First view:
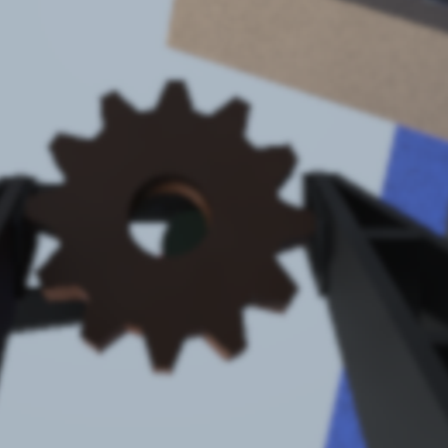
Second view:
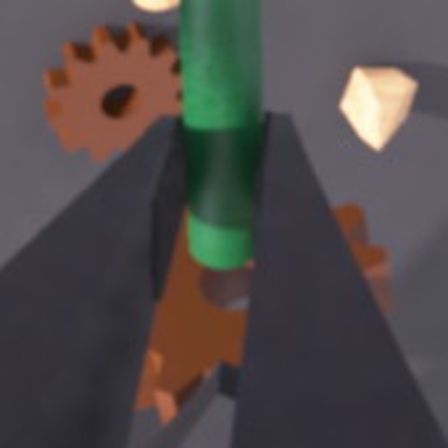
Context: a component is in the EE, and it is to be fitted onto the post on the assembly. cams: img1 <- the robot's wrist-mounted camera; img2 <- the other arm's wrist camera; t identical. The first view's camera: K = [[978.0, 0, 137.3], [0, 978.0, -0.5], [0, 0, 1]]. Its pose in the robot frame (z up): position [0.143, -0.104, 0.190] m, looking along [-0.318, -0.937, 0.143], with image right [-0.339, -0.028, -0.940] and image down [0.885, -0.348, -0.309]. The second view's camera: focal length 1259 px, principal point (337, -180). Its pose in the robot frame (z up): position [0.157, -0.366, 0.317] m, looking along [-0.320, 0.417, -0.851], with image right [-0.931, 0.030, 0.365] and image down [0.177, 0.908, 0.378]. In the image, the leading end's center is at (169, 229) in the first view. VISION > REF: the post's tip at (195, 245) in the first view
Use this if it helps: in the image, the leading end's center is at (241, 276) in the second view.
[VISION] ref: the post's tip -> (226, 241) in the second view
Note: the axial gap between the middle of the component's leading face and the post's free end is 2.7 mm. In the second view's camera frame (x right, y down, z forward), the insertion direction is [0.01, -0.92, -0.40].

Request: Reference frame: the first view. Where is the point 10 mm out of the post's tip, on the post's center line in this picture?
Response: (195, 240)
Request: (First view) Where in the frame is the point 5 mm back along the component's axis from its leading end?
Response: (169, 221)
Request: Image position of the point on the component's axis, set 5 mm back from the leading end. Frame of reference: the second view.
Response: (246, 305)
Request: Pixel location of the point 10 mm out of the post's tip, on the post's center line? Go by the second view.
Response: (228, 299)
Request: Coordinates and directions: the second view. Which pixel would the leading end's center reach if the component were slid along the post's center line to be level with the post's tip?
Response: (240, 260)
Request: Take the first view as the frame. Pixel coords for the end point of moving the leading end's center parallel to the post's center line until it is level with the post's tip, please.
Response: (169, 231)
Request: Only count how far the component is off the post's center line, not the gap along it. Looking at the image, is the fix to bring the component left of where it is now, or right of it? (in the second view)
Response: The fix is to bring it left.
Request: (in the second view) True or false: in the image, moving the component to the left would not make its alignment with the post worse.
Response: True
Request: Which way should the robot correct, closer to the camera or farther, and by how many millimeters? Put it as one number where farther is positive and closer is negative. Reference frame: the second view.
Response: +3.7 mm
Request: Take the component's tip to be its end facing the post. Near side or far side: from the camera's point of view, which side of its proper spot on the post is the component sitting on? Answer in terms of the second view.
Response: Near side
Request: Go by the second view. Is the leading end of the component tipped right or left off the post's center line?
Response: Left
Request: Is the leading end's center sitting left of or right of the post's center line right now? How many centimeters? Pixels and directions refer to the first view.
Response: Left, 0.36 cm
